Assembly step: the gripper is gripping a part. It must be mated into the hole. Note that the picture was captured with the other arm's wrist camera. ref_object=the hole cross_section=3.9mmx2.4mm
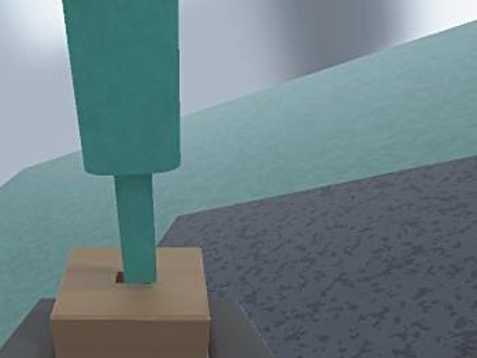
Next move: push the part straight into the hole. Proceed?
Not yet. Tilt the part's back end 2° to the right, pivoting on its tip. Roll it 2° clockwise, as seen from its back end. Move the part 0.8 mm to the left and 1.7 mm further from the camera. Then push it straight in.
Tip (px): (140, 278)
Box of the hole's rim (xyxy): [115, 271, 150, 283]
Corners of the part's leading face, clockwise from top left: (124, 273), (156, 272), (157, 282), (124, 284)
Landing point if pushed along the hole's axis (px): (141, 285)
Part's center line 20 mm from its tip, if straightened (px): (134, 82)
